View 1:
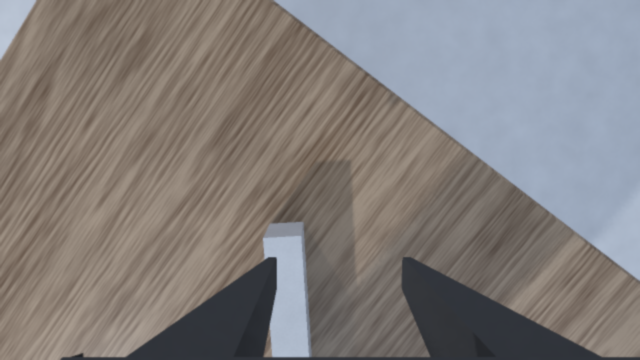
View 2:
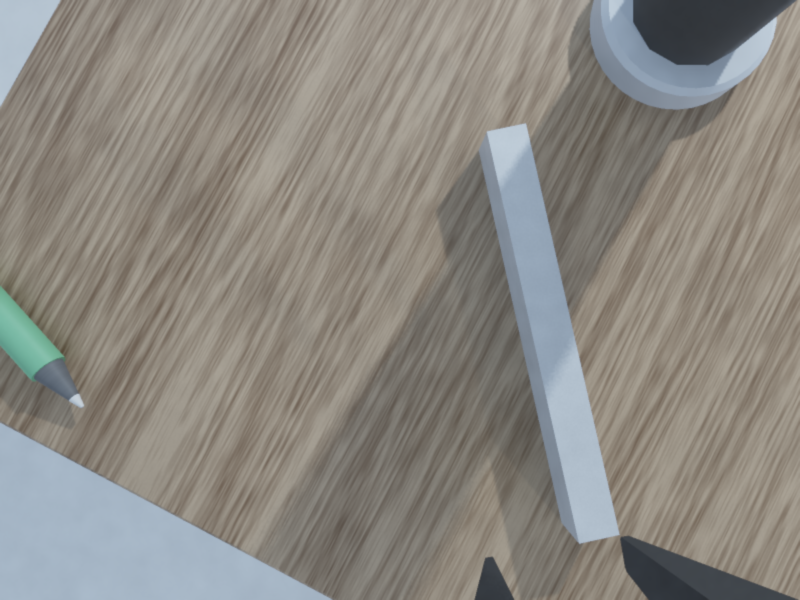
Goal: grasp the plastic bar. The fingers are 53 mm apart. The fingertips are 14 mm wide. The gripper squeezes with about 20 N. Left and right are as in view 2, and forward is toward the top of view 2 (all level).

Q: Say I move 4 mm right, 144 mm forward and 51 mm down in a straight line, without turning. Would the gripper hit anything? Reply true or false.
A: false
